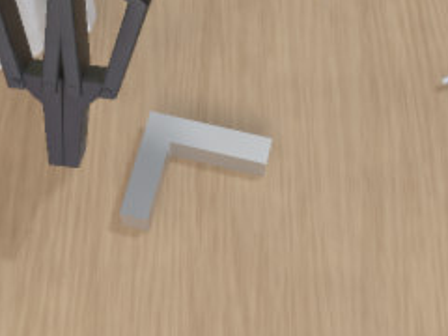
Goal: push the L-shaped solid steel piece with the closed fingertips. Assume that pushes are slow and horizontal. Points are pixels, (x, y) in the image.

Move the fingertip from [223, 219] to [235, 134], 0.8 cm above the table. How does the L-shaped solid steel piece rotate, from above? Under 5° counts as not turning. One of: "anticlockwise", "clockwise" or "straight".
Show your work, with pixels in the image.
In the image, it goes mostly up.
The center of mass is at [183, 159].
The push's line passes right of the center of mass.
Pushing up, right of the center of mass, turns it counterclockwise.
Answer: anticlockwise
